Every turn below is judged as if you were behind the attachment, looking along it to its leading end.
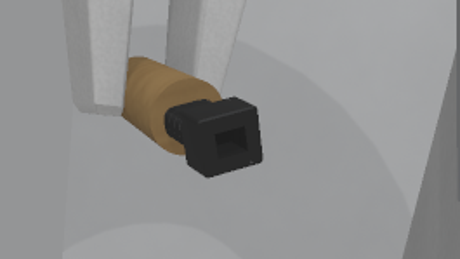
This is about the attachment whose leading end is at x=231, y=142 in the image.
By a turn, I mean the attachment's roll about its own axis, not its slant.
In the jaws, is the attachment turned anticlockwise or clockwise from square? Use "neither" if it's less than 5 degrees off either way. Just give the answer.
Clockwise

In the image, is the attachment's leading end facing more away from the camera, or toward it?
Toward
